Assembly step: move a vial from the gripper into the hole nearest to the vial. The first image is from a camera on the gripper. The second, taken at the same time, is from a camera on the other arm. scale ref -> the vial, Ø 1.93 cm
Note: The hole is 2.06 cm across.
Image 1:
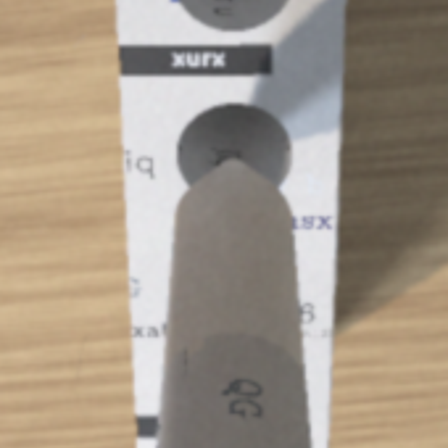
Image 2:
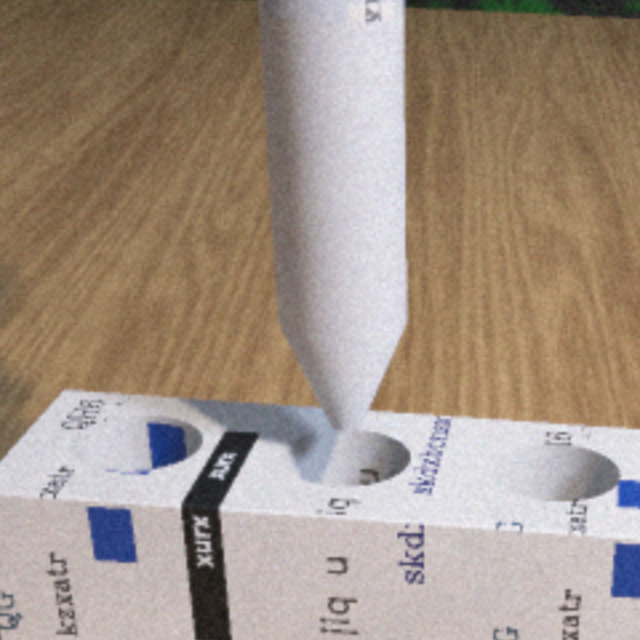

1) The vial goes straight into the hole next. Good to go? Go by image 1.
Yes. It's lined up and straight, so push it straight in.
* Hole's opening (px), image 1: [234, 155]
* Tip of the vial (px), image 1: [233, 171]
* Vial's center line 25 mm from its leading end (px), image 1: [233, 248]
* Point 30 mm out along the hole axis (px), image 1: [234, 245]
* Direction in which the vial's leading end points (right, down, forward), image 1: [0.05, -0.46, 0.89]
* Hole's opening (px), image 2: [346, 457]
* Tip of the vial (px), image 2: [346, 424]
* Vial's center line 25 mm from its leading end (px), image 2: [340, 270]
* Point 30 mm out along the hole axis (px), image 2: [340, 275]
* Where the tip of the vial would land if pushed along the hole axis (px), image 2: [347, 457]
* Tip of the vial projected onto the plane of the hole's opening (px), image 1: [233, 156]
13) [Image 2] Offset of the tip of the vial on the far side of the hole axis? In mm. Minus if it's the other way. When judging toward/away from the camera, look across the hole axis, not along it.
-0.2
